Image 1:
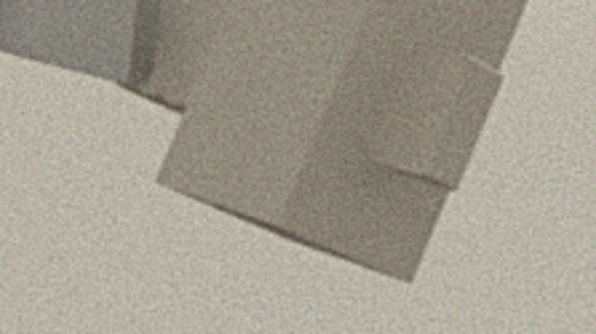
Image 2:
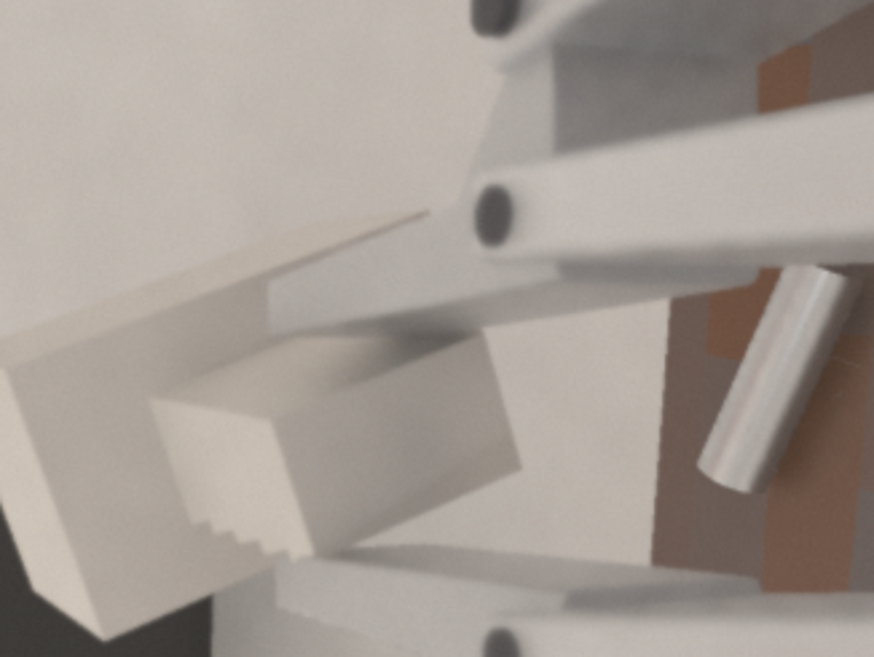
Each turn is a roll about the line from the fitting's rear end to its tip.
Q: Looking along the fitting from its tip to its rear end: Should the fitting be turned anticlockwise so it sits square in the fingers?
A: Yes

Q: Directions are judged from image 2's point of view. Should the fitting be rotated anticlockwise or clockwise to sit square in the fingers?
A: Clockwise

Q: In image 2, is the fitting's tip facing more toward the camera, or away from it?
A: Away

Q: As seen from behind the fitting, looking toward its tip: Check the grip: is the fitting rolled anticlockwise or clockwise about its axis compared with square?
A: Anticlockwise
